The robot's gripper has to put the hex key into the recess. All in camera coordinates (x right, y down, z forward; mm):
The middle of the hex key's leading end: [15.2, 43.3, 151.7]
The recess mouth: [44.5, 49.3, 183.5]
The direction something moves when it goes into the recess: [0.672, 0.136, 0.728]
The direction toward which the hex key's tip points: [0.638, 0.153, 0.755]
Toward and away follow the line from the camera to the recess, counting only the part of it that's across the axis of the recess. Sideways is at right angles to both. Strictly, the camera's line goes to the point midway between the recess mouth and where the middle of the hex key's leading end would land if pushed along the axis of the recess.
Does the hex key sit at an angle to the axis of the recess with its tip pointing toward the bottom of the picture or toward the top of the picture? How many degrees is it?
0°
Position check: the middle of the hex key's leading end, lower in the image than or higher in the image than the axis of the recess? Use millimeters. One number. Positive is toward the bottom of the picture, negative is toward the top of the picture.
0.0
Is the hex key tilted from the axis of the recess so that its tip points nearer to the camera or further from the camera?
Further
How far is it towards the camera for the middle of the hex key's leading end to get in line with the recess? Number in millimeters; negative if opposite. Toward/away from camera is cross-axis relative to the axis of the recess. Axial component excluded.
0.0
